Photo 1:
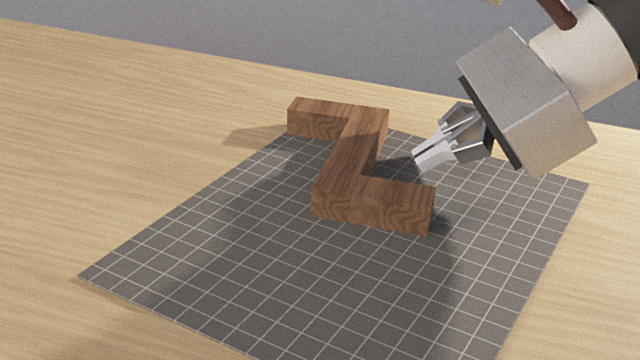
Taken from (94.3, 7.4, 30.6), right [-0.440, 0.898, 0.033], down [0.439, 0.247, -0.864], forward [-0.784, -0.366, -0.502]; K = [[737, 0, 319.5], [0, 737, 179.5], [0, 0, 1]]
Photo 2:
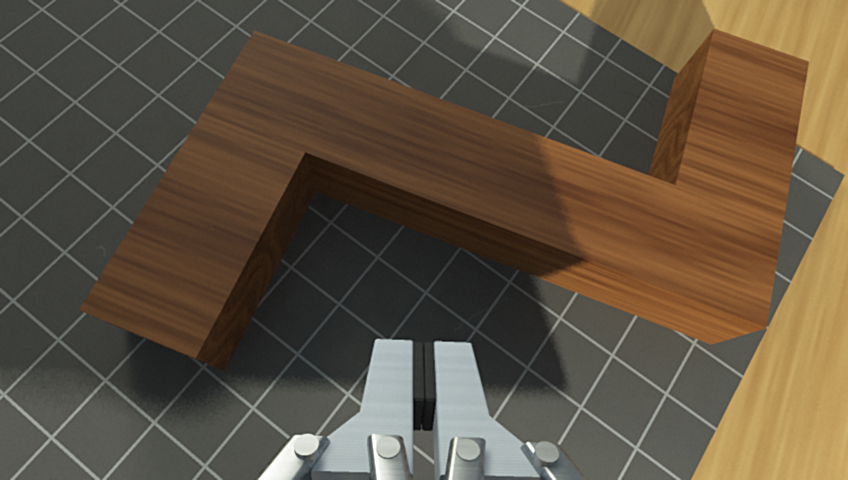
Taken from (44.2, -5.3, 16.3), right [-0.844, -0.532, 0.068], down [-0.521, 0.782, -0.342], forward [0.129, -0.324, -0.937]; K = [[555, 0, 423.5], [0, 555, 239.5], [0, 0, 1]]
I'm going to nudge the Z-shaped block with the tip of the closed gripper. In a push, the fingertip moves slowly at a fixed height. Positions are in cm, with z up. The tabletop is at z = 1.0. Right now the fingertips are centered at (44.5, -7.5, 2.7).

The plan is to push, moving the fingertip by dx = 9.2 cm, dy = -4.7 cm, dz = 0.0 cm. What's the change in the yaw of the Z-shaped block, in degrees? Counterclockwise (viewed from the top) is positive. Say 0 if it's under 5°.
-24

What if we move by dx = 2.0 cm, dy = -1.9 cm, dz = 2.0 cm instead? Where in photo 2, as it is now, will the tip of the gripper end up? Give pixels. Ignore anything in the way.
(397, 224)
